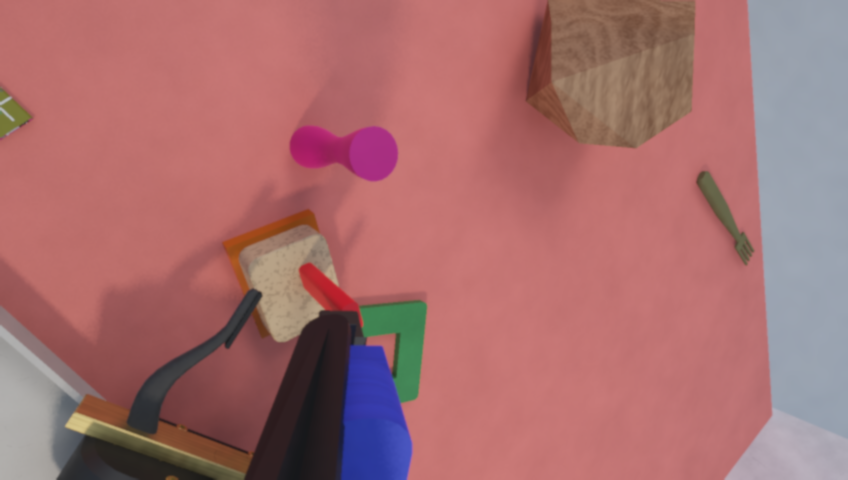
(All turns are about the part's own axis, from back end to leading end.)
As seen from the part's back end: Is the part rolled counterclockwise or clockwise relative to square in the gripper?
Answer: clockwise
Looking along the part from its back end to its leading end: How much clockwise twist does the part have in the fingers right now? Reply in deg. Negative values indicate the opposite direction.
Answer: 19
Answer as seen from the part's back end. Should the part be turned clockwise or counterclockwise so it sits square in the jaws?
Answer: counterclockwise
